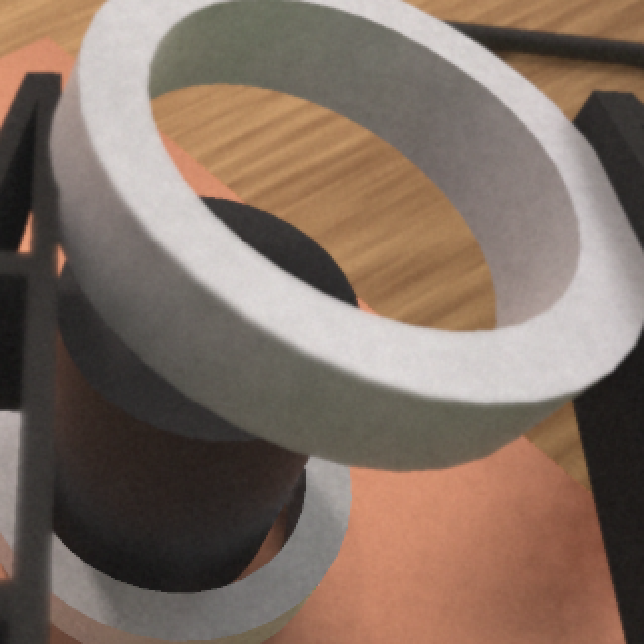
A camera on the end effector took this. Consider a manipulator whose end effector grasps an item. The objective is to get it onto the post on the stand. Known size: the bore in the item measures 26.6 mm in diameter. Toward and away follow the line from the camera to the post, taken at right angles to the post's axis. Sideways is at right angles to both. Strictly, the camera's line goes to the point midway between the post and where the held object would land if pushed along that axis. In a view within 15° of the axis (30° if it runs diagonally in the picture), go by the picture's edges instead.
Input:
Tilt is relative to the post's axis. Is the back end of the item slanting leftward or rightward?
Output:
It slants rightward.

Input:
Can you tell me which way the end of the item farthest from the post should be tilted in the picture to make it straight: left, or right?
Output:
Left

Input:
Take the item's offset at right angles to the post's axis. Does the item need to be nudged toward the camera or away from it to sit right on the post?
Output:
Away from it

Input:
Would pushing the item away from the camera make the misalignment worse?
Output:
No

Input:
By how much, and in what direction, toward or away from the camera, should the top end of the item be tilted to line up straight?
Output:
6° toward the camera

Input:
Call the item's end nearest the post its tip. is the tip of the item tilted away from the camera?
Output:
no

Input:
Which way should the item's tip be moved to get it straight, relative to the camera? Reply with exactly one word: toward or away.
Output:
away

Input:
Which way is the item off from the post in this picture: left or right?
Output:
right

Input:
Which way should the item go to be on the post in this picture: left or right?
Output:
left

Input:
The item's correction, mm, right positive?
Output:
-4.3 mm
